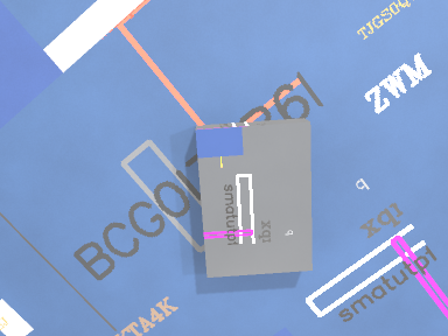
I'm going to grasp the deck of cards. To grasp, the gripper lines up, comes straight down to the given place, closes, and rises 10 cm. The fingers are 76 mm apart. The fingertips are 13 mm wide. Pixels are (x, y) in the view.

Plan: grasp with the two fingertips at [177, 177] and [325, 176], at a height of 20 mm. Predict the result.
The fingers miss it, and close on air.
